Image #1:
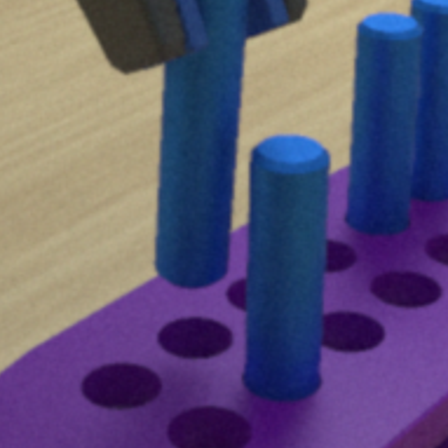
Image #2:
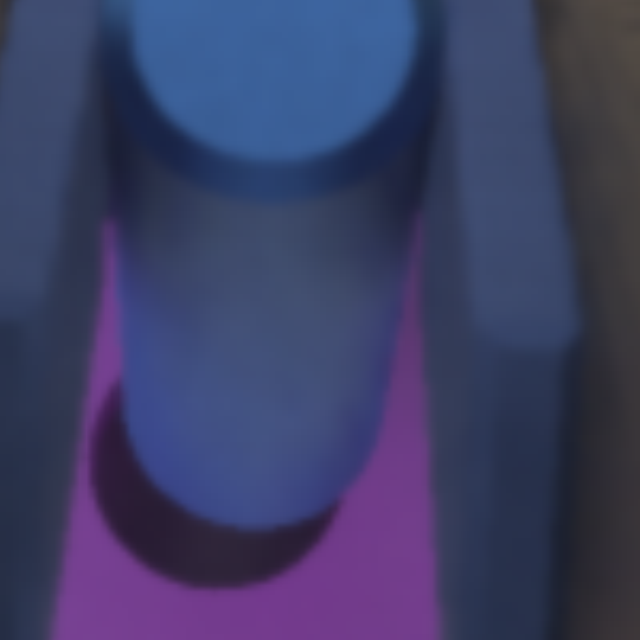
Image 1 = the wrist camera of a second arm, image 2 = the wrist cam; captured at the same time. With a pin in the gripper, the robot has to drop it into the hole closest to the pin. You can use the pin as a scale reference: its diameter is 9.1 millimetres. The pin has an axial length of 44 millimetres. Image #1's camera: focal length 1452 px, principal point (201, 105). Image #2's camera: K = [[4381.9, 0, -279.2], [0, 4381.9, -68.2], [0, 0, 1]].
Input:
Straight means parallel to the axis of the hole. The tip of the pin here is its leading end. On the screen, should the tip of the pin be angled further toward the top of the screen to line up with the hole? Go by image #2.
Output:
Yes

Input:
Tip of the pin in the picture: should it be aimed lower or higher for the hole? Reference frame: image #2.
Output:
higher

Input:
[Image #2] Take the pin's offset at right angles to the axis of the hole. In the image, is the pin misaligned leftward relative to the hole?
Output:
No
